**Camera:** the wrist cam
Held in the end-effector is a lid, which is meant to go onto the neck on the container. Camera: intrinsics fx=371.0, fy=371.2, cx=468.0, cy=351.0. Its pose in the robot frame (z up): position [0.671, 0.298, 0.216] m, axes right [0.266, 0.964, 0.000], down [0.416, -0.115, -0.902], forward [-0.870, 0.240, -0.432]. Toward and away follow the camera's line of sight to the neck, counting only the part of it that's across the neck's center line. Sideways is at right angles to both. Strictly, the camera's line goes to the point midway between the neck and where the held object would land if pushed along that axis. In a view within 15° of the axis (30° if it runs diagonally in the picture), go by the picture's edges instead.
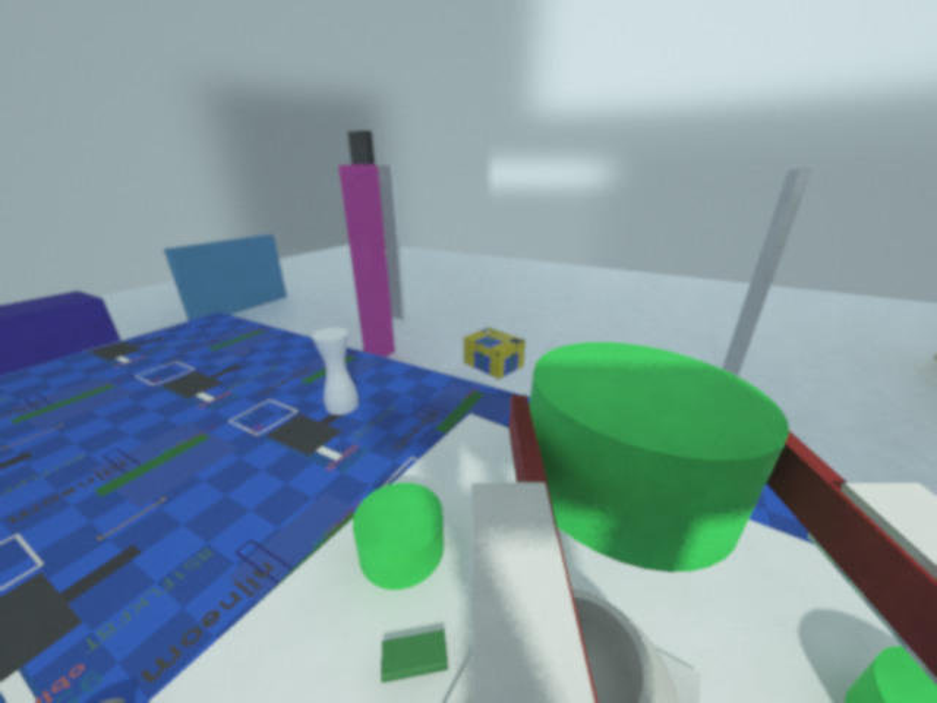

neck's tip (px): [584, 653]
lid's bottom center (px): [622, 478]
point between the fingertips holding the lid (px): [625, 412]
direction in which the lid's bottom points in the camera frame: [-0.04, 0.91, 0.40]
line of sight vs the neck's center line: 29°
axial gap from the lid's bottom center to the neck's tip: 90.4 mm
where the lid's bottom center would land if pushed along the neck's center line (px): [580, 654]
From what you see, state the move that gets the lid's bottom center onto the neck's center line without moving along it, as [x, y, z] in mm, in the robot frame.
[0.1, 1.6, 0.0]
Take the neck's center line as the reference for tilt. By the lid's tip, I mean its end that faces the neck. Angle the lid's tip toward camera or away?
away
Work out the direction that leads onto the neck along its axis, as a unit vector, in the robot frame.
[0.00, 0.00, -1.00]
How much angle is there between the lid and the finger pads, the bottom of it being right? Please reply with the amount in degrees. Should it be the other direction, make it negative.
-2
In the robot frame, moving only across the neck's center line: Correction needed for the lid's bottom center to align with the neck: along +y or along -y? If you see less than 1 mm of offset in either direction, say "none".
+y
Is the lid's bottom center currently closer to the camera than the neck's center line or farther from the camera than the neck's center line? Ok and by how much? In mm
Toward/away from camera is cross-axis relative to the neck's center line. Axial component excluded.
closer, 1.1 mm
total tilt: 3°
